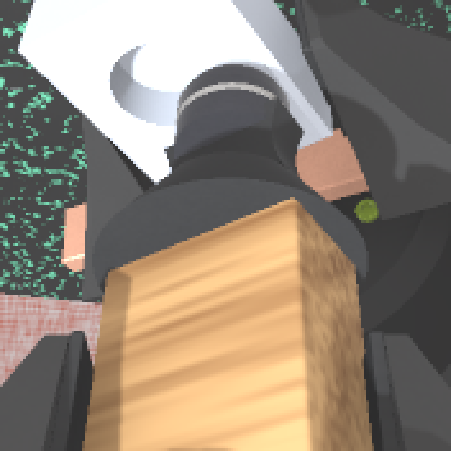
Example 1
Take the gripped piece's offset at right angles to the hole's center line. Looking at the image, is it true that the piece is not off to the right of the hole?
No
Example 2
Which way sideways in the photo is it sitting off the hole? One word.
right
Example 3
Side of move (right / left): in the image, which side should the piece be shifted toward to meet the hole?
Left
